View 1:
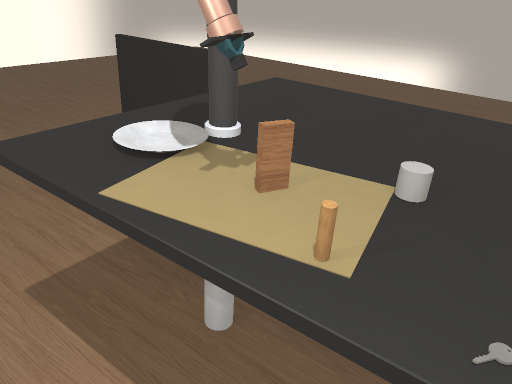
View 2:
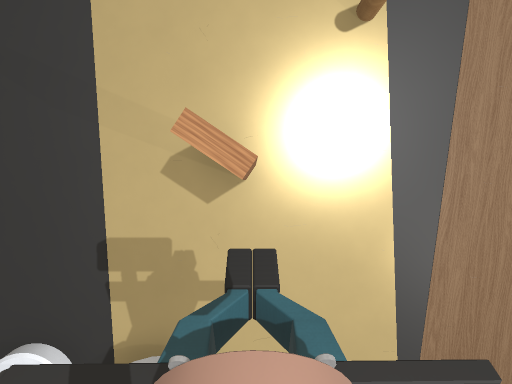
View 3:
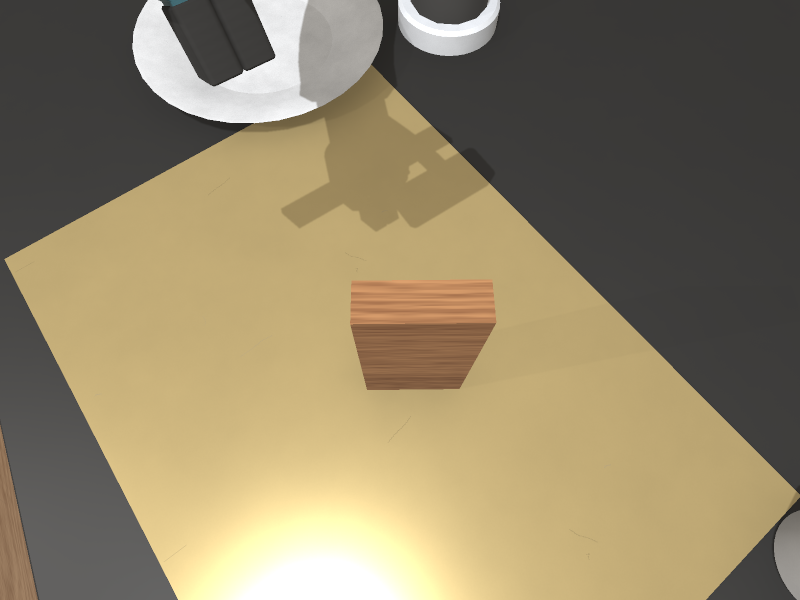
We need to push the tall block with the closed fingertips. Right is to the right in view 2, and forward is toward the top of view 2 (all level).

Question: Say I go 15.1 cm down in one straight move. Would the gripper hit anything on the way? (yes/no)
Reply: no
